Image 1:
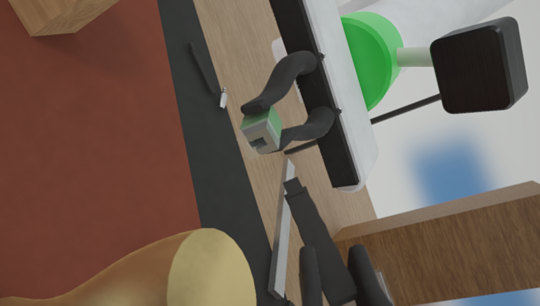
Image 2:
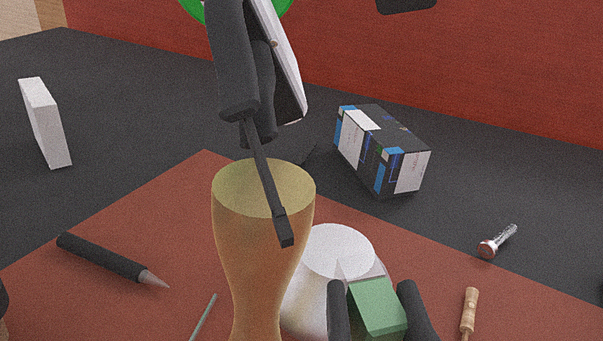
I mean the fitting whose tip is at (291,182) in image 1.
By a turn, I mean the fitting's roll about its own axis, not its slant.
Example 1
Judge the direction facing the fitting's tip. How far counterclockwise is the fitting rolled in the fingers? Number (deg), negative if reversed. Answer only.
-18
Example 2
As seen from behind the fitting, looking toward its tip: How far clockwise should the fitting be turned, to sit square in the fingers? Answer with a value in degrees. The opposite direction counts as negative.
+18
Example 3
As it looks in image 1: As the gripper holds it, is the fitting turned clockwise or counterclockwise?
counterclockwise
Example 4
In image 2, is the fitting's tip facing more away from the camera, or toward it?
toward
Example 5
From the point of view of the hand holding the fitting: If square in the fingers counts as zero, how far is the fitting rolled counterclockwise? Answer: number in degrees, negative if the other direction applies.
+18
